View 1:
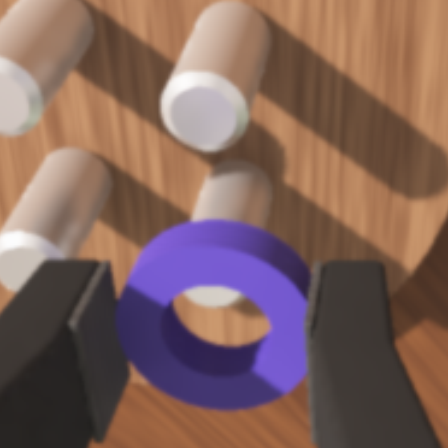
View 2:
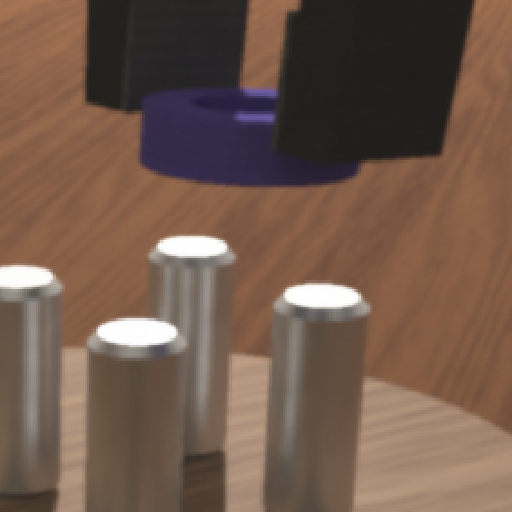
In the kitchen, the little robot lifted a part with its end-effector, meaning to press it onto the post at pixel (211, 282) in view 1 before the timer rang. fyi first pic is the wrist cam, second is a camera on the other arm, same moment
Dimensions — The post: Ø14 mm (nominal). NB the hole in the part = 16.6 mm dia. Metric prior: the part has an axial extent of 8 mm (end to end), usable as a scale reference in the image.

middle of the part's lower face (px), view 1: [226, 302]
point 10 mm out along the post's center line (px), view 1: [202, 316]
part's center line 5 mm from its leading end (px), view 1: [220, 320]
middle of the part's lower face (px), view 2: [248, 166]
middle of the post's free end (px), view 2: [137, 331]
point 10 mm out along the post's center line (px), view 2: [139, 262]
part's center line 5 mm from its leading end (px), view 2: [251, 129]
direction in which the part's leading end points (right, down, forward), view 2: [-0.02, 0.92, 0.39]
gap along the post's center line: 23 mm
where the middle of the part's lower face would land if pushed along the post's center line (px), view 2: [239, 329]
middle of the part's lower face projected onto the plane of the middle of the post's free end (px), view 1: [246, 224]
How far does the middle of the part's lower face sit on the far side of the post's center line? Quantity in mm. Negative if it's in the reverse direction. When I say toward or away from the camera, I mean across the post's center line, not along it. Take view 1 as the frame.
-14
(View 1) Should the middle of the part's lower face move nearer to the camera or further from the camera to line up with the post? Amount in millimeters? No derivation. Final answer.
14 mm further
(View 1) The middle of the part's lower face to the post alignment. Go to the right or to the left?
left
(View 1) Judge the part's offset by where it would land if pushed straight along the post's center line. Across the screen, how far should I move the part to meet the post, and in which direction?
3 mm to the left
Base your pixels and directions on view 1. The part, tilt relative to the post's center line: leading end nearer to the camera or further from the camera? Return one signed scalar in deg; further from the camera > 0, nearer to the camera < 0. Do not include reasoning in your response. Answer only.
2.7
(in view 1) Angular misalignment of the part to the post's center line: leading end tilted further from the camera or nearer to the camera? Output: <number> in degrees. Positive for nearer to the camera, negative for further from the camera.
-2.7
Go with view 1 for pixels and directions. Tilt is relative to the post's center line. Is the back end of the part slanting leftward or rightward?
It slants leftward.
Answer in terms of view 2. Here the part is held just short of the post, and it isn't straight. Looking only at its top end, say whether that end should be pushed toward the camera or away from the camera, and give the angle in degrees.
Toward the camera, 2.7°
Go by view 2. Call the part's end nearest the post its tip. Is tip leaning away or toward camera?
toward
